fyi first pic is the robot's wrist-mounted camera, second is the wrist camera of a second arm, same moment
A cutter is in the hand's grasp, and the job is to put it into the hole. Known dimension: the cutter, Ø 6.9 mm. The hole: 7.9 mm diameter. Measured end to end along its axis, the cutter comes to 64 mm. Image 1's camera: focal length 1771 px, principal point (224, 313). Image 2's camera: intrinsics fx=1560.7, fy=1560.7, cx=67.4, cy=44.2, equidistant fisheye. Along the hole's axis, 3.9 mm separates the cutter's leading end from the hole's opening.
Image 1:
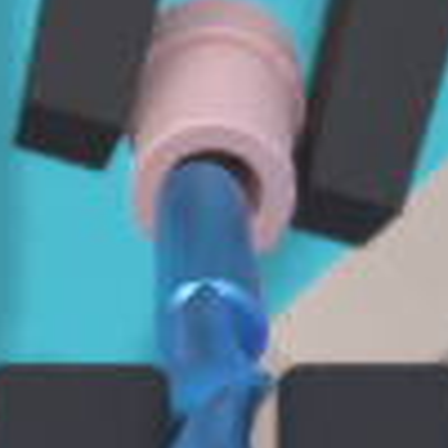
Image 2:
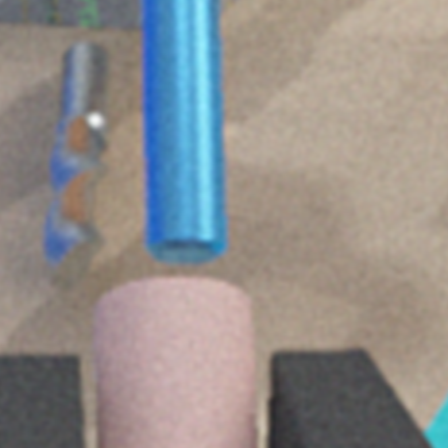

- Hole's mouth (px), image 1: (212, 197)
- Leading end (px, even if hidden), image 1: (199, 204)
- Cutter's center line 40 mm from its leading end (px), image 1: (218, 411)
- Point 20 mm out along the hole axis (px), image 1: (211, 319)
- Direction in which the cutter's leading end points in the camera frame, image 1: [-0.04, -0.34, 0.94]
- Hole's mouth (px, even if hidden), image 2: (172, 304)
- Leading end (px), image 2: (186, 257)
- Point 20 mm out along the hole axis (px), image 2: (163, 92)
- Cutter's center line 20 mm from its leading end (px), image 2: (181, 34)
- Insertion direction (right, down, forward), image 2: [0.01, 0.86, -0.51]
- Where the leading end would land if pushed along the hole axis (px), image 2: (188, 300)
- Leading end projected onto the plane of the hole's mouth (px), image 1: (200, 183)
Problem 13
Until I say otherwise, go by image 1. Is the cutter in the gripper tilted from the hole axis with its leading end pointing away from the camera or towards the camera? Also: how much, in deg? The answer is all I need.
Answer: Away, 8 degrees
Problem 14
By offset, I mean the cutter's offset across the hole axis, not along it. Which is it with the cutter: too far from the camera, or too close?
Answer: Too close to the camera, 1.2 mm.
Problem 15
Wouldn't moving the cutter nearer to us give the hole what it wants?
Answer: No
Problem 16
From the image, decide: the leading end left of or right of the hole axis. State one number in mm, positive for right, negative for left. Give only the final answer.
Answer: -1.0
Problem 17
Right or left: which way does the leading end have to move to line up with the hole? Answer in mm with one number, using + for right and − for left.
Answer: +1.0
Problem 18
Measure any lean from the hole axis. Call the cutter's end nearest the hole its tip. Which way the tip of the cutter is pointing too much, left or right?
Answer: It points too much to the left.
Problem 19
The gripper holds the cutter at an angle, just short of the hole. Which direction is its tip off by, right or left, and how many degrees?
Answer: Left, 2 degrees
